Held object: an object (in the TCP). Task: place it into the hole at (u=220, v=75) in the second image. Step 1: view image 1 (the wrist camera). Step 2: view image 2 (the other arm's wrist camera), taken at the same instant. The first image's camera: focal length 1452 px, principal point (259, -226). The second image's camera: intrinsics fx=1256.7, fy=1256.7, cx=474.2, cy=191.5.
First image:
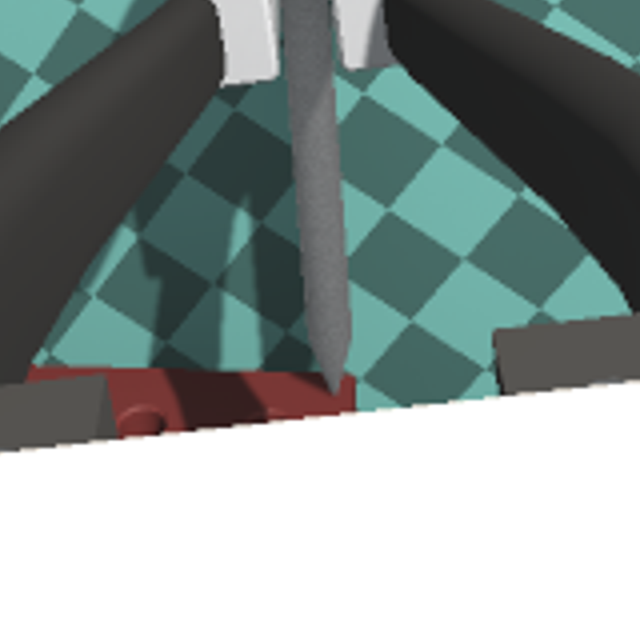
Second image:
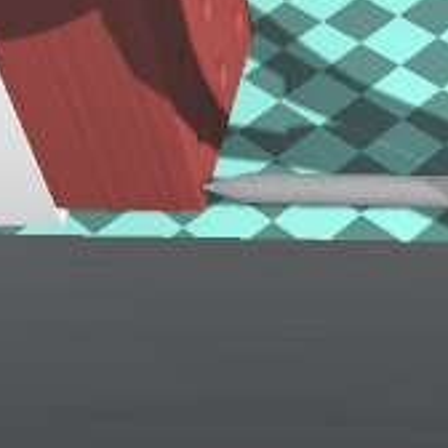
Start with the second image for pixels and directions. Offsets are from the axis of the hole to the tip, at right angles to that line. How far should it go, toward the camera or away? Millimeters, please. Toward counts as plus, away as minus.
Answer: -12.7 mm
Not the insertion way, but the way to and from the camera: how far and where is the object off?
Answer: 12.7 mm too close to the camera
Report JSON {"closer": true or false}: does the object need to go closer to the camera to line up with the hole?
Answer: {"closer": false}
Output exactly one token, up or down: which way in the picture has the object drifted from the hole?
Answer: down
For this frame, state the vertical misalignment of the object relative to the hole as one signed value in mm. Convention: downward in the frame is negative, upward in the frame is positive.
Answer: -20.8 mm
